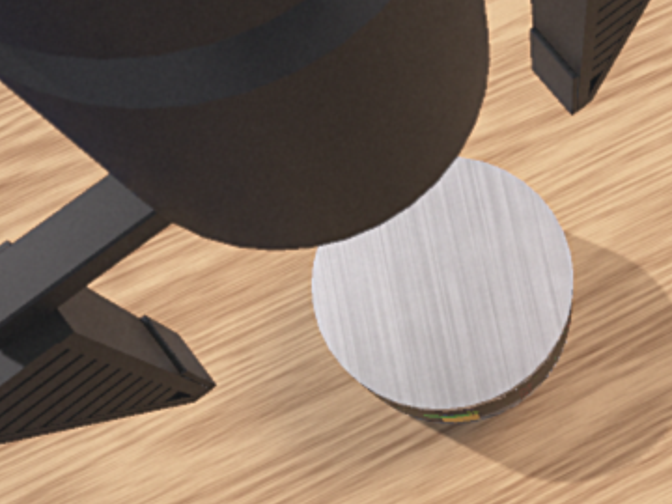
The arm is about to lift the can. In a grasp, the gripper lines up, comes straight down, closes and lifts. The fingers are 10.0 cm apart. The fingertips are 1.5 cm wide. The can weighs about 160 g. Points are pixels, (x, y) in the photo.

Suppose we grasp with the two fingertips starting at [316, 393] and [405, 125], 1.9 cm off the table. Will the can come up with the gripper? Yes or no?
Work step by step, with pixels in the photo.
Way in: clear.
The fingers overlap it by 1.6 cm from their tips.
They meet a corner or a slope.
That's too steep for friction to hold.
Answer: No
